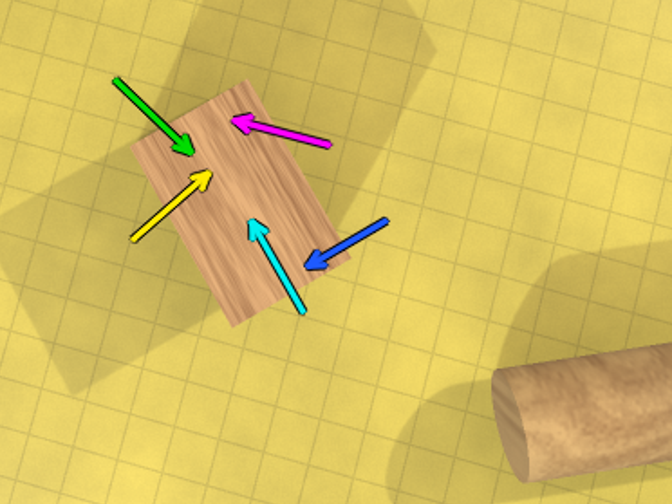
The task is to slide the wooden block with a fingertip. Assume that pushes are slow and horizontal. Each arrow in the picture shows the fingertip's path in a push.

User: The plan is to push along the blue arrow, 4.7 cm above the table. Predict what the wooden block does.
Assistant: It slides, and turns clockwise by about 20° (seen from above).
